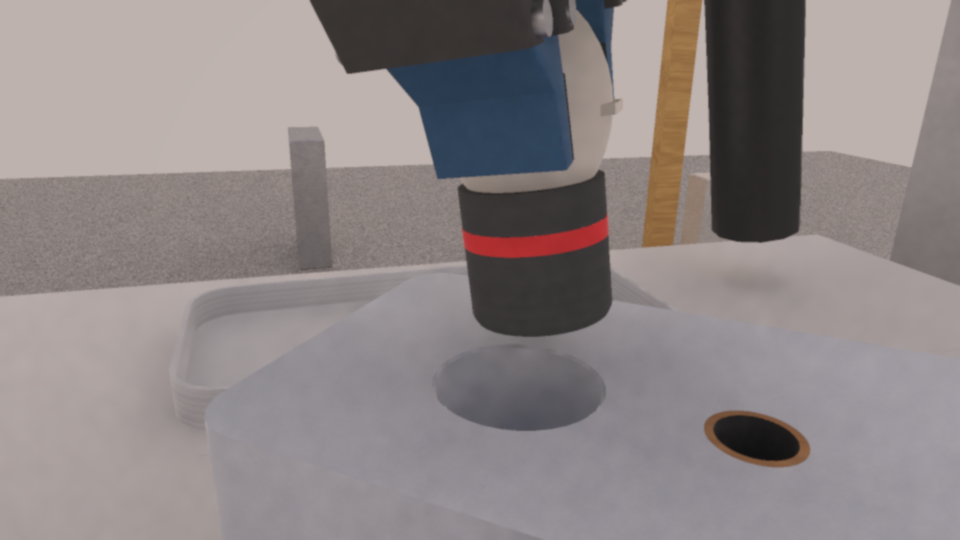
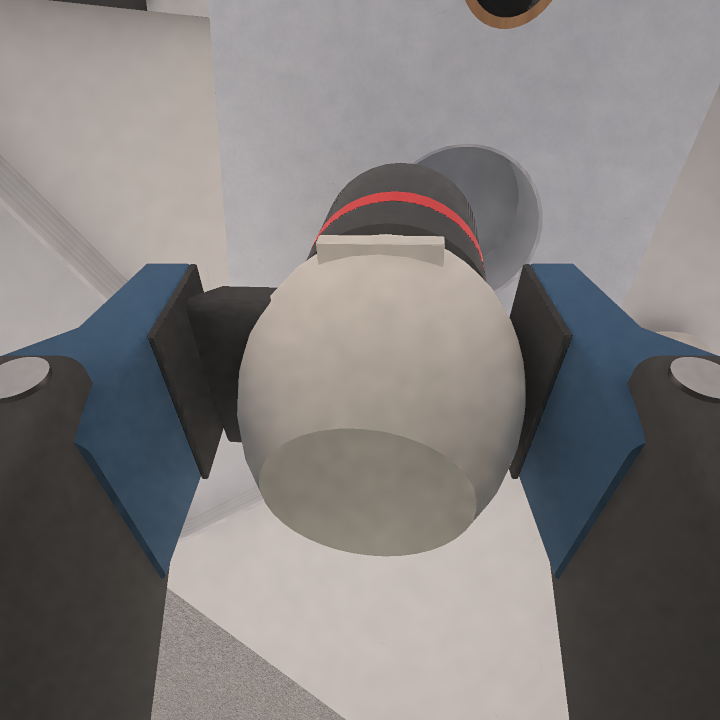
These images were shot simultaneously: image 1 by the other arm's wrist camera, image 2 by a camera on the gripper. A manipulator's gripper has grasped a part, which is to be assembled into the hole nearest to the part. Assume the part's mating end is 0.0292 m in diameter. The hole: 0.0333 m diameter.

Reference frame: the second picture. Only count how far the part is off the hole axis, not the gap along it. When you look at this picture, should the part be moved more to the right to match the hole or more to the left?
right
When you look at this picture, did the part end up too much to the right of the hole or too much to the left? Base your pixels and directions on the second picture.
left
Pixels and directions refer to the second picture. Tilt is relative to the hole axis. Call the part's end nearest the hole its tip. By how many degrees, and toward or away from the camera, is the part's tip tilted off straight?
8 degrees, toward the camera.
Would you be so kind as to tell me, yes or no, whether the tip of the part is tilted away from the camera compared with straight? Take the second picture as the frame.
No
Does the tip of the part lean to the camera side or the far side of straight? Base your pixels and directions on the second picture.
It leans to the camera side, by 8°.
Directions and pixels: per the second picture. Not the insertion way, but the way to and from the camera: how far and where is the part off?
2.8 mm too close to the camera
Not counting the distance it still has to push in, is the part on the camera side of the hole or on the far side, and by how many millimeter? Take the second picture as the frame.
On the camera side, 2.8 mm.
